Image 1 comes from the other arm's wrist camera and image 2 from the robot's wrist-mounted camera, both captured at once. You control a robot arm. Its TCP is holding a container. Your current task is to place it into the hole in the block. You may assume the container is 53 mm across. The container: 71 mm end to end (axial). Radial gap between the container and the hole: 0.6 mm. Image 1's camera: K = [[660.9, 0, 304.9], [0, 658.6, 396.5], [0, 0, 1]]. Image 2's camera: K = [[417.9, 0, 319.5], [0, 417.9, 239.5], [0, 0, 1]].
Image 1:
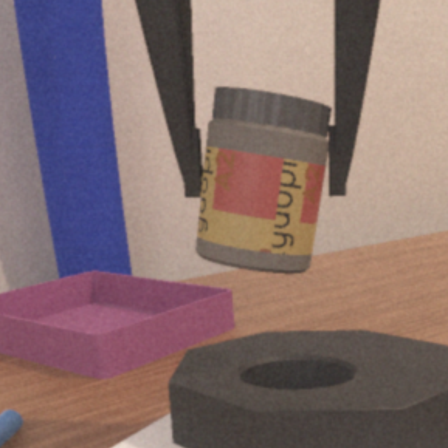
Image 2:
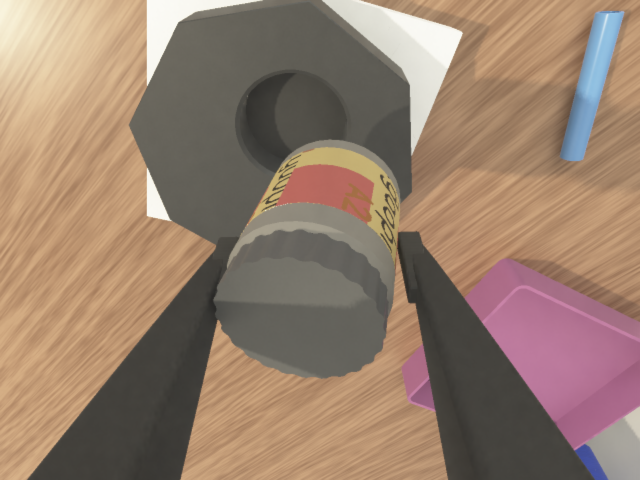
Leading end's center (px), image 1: (252,262)
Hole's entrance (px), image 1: (297,370)
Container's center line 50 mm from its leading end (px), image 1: (267,148)
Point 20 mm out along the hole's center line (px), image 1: (296,329)
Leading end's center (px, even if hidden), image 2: (336,197)
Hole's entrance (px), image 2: (293,130)
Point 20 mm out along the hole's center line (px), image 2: (290,147)
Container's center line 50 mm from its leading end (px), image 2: (311,277)
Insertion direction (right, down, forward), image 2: [0.02, -0.60, 0.80]
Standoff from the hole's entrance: 0.0490 m
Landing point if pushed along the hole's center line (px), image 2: (335,148)
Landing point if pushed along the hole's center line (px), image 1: (256,364)
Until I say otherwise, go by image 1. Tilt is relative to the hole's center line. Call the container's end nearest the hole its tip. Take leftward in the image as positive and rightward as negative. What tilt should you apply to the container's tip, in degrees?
-9°
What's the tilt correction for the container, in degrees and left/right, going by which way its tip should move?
9° right
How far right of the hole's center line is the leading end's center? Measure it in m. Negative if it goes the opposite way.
-0.0193
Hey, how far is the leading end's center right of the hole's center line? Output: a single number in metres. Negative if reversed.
-0.0193
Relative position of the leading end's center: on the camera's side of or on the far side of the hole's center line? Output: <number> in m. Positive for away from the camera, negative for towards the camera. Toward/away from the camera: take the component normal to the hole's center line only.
0.0128
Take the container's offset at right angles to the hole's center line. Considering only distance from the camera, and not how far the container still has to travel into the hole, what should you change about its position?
Move it closer to the camera
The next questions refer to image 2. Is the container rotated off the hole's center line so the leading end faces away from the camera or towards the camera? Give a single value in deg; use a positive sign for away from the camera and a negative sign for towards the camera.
-2
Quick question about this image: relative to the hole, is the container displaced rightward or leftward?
It's displaced rightward.
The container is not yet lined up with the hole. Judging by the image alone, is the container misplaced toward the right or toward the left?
Toward the right
